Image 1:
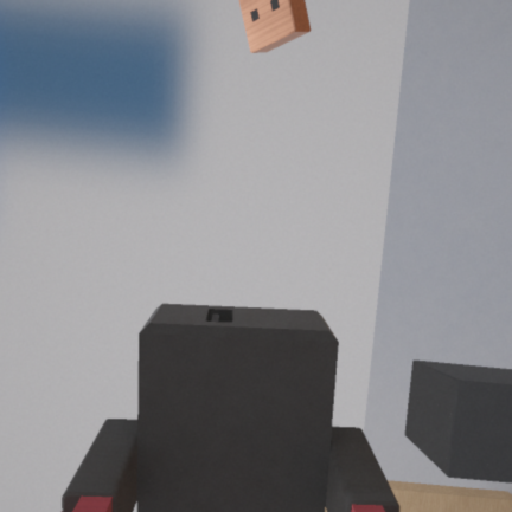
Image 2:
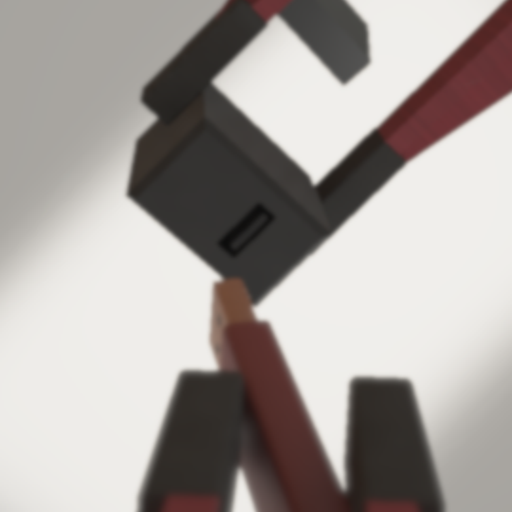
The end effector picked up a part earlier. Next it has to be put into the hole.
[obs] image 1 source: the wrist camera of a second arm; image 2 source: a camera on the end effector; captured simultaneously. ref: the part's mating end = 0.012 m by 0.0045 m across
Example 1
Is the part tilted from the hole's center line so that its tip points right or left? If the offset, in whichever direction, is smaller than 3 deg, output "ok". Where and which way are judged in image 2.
Left

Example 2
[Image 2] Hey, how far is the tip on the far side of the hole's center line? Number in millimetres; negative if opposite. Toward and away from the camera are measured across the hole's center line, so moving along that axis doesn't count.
-7.4

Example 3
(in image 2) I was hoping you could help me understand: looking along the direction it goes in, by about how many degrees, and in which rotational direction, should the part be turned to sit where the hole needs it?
42° clockwise

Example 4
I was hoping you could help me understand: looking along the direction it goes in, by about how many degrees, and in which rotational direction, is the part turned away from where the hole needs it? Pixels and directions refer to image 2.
42° counterclockwise

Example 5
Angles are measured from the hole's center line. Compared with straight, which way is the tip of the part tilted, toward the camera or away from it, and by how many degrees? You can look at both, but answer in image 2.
Toward the camera, 13°

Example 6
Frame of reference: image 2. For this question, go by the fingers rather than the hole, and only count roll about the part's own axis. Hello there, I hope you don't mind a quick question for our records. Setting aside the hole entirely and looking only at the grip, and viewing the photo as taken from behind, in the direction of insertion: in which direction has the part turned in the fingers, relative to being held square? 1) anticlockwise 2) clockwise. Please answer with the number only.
2

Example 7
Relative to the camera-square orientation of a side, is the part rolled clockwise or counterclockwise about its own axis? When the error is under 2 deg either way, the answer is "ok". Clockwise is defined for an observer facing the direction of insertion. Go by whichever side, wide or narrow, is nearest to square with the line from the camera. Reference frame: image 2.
Clockwise
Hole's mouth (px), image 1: (220, 315)
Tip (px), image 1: (280, 42)
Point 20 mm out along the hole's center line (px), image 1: (223, 215)
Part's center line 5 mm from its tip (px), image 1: (274, 14)
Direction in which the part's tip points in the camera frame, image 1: [0.23, 0.95, 0.20]
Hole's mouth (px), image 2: (246, 230)
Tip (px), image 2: (224, 310)
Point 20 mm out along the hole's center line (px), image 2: (252, 268)
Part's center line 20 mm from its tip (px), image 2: (257, 396)
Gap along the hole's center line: 52.0 mm
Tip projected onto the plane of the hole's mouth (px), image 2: (216, 200)
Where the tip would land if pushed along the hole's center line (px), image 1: (265, 317)

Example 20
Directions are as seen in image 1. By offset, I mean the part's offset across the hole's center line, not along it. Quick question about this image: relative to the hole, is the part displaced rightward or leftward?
It's displaced rightward.
